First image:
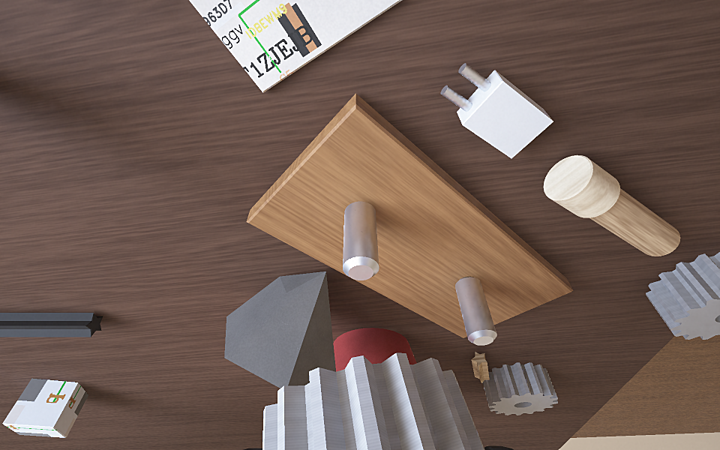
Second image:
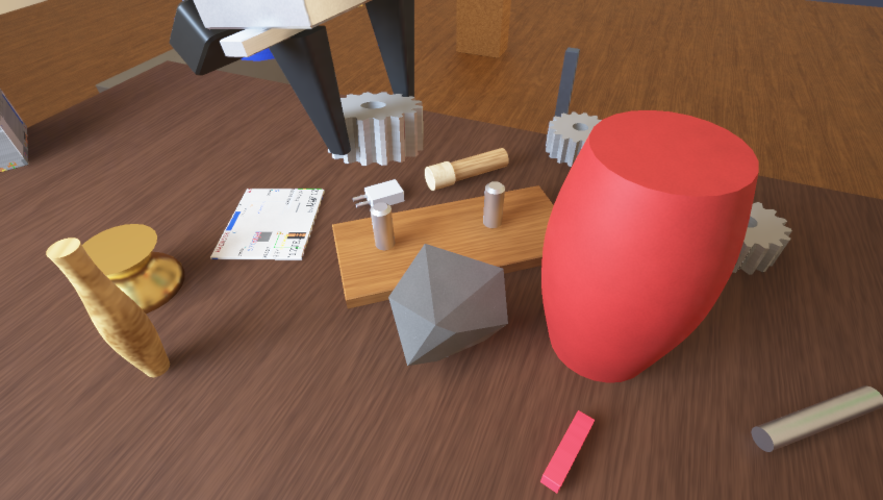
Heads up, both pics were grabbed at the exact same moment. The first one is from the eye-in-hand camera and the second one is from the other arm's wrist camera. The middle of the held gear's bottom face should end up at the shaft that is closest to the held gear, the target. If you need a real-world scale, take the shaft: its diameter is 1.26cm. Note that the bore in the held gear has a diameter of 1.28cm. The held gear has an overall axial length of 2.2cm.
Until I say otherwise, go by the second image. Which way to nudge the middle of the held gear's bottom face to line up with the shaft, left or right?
Left

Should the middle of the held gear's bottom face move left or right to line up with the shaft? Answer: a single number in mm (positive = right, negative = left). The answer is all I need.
-2.0

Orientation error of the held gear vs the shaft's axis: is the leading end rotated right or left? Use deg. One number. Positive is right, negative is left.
-2.7

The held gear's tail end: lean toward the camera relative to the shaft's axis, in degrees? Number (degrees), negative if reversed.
-10.6

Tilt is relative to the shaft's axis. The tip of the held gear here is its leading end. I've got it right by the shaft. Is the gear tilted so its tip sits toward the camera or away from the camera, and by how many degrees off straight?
Tip toward the camera, 10.6°

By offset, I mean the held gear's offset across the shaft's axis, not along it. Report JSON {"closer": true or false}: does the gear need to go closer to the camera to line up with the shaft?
{"closer": false}

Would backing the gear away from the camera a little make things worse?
No

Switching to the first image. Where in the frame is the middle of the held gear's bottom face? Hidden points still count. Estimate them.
(362, 406)

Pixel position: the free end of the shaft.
(360, 273)

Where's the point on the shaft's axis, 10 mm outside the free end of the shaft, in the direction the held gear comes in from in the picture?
(361, 297)

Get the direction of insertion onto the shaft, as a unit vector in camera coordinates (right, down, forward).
[0.00, -0.71, 0.70]

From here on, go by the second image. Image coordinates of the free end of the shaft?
(380, 206)

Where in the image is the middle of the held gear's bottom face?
(376, 147)

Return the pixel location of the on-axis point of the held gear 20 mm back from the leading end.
(373, 109)

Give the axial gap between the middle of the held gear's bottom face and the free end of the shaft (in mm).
41.6 mm

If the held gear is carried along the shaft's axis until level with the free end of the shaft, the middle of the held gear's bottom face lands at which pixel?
(384, 208)

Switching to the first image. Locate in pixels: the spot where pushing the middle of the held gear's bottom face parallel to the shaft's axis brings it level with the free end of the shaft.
(360, 277)

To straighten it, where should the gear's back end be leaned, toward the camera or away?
It should be leaned away from the camera.

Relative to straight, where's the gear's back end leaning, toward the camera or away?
It's leaning toward the camera.
